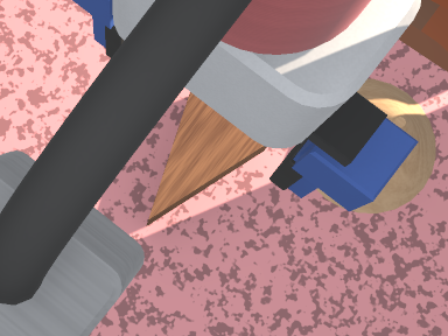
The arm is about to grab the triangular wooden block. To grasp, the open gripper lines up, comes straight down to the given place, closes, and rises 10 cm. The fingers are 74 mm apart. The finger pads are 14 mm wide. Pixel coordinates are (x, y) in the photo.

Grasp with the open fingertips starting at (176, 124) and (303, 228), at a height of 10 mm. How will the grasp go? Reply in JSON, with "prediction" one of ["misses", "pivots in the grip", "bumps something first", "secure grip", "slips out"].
{"prediction": "bumps something first"}
